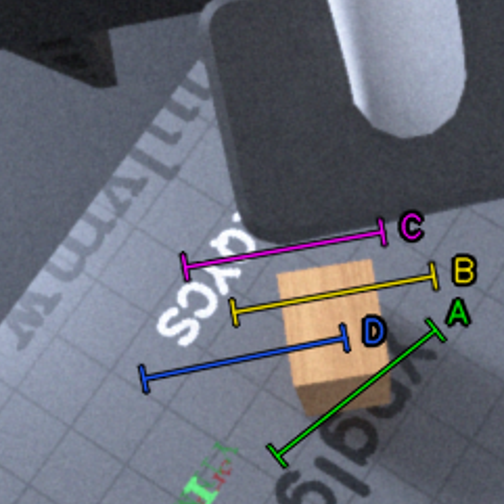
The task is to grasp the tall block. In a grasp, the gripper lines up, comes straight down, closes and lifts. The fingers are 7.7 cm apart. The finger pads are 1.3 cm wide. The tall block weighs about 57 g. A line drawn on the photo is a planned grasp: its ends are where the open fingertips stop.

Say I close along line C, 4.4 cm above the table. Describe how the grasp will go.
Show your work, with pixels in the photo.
Open fingertips: (185, 267) and (382, 232)
Way in: clear.
Between the pads: nothing. They close 0.9 cm to the side of it.
Answer: The fingers miss it, and close on air.
